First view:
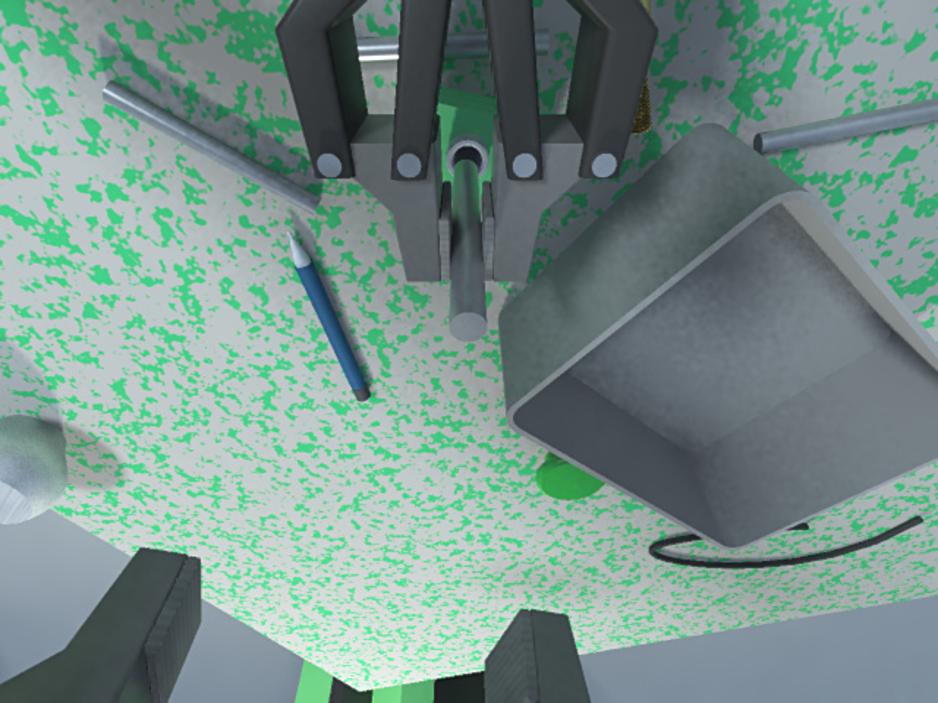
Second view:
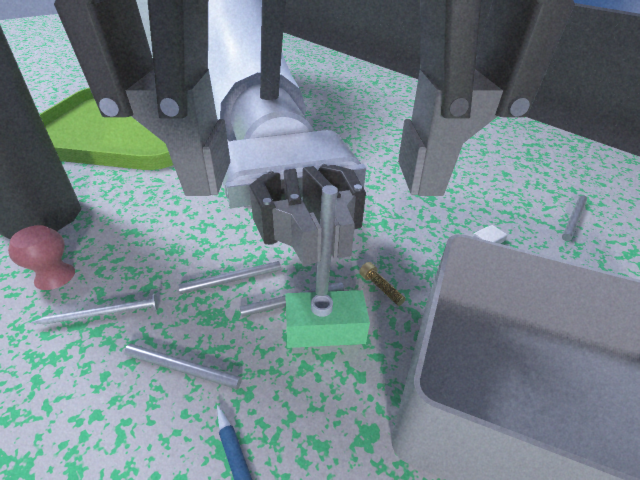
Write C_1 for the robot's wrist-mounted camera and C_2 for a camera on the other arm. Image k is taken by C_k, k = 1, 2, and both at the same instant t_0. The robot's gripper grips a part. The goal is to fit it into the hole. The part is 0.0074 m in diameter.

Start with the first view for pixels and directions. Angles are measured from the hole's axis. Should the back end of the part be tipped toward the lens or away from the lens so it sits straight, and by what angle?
Toward the lens, 2°
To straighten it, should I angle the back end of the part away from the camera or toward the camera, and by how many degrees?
Toward the camera, 2 degrees
